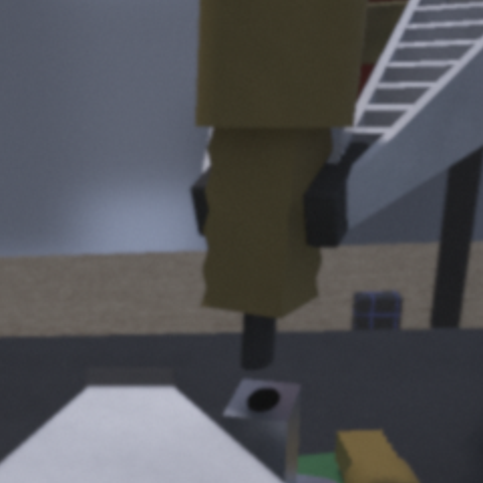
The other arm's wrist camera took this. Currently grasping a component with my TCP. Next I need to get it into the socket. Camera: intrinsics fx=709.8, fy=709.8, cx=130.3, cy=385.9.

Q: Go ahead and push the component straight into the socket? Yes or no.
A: No. Swing the component's top 3° to the left and 4° toward the viewer, pivoting on its tip. Roll it 11° anticlockwise, as seen from its top. Shift the component 1.4 mm to the right and 7.0 mm toward the viewer. Then push it straight in.

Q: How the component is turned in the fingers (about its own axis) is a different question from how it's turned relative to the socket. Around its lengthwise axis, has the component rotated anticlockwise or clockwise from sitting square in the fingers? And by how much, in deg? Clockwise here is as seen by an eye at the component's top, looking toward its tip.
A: 0°

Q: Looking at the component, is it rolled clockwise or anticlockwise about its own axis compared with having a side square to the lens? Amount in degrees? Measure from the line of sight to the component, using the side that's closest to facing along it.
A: Clockwise, 21°

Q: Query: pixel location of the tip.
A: x=257, y=362

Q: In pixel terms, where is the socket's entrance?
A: x=263, y=399

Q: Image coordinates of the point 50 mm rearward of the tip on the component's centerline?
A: x=276, y=91

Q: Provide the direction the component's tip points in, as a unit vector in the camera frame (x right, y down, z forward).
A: [0.00, 0.94, 0.35]

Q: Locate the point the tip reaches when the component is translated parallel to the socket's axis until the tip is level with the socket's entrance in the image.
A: x=256, y=384

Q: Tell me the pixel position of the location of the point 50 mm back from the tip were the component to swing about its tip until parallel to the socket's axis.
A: x=262, y=92

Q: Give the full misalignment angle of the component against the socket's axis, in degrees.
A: 5°
